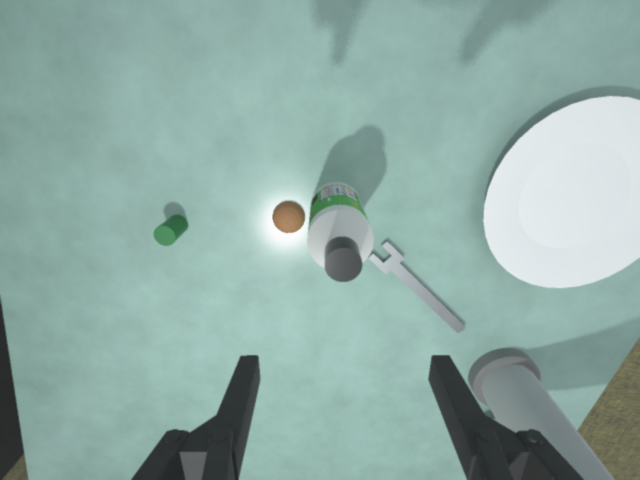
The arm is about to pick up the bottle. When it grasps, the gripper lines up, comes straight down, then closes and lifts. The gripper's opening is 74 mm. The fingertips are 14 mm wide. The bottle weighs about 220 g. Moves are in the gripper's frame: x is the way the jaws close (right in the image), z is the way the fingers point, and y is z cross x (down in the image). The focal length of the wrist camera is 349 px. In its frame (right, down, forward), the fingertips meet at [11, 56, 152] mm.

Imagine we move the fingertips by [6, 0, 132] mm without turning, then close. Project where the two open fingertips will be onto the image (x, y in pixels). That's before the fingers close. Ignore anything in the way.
[294, 249] and [388, 248]

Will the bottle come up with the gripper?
Yes.
